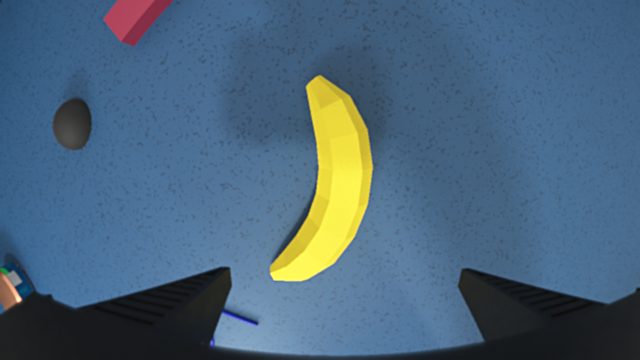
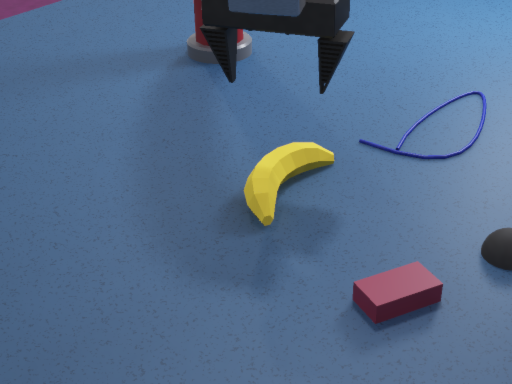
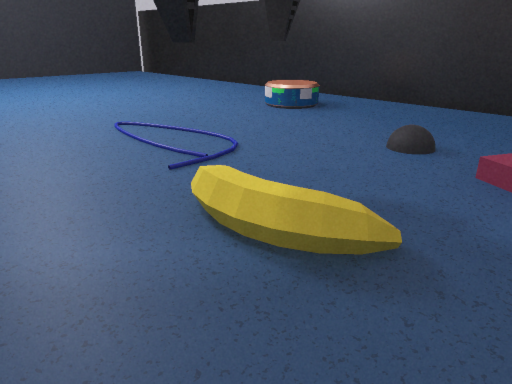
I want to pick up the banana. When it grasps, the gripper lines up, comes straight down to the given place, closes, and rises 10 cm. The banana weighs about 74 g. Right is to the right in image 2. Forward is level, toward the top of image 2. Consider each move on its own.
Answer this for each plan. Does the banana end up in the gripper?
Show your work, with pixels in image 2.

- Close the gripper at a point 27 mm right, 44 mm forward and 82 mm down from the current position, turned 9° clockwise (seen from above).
Open fingertips: (266, 134) and (339, 151)
Their height above the table: 17 mm
Way in: clear.
The fingers overlap it by 6 mm from their tips.
They meet a corner or a slope.
That's too steep for friction to hold.
Answer: No.

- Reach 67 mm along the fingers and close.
Open fingertips: (236, 144) and (318, 157)
Their height above the table: 32 mm
Way in: clear.
Between the pads: nothing. They close 3 mm short of it.
Answer: No.

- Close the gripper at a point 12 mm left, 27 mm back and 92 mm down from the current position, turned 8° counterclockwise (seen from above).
Open fingertips: (222, 184) and (308, 191)
Their height above the table: 6 mm
Way in: clear.
The fingers overlap it by 22 mm from their tips.
Width at the pads: 33 mm
Once gripped, the pads press on it about 5° from head-on.
Weight: about 74 g
Center of mass: (279, 173), 21 mm horizontally from the middle of where it's gripped
The pads can hold that.
Answer: Yes.
